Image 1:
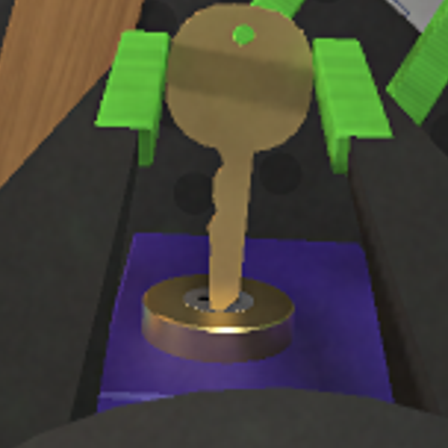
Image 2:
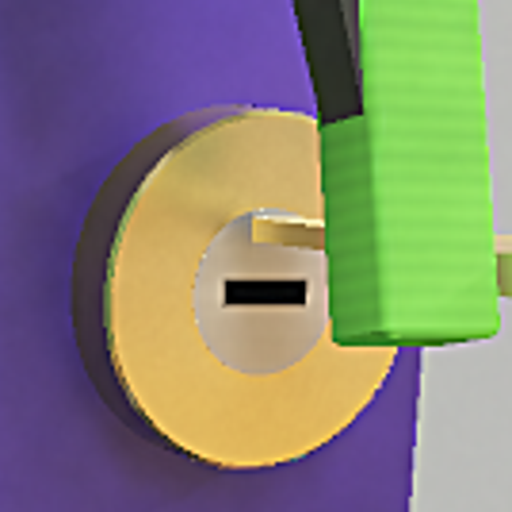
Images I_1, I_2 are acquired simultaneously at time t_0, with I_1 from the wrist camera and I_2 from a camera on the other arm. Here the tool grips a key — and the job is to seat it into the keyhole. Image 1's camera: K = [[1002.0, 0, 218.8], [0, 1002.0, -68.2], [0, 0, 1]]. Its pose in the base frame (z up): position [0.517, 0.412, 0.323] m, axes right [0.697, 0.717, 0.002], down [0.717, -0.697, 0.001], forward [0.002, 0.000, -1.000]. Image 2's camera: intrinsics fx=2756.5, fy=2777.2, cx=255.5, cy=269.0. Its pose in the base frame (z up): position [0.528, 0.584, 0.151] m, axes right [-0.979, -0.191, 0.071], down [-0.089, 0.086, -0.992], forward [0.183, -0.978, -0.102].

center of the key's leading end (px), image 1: [217, 308]
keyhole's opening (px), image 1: [218, 299]
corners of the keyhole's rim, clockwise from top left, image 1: [198, 296], [239, 298], [239, 302], [198, 300]
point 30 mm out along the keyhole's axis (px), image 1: [226, 146]
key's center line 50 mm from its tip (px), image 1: [242, 49]
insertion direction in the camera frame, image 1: [-0.05, 1.00, 0.00]
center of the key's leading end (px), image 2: [275, 228]
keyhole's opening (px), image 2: [265, 291]
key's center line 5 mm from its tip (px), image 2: [306, 231]
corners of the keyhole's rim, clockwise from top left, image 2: [224, 278], [307, 278], [305, 305], [222, 305]
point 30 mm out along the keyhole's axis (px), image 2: [482, 346]
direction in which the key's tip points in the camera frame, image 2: [-0.49, -0.07, 0.87]
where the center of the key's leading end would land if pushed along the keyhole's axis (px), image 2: [273, 227]
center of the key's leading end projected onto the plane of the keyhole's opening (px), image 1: [216, 309]
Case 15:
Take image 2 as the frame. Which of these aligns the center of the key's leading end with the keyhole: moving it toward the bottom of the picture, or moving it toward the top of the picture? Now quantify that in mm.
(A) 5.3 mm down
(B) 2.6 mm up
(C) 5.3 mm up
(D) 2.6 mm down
A
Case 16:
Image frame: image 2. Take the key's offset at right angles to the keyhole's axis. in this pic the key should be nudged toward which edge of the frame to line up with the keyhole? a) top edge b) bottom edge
b
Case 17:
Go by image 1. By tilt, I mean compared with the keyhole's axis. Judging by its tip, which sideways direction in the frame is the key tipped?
Left
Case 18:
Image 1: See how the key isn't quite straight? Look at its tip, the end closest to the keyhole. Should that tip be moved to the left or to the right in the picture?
Right
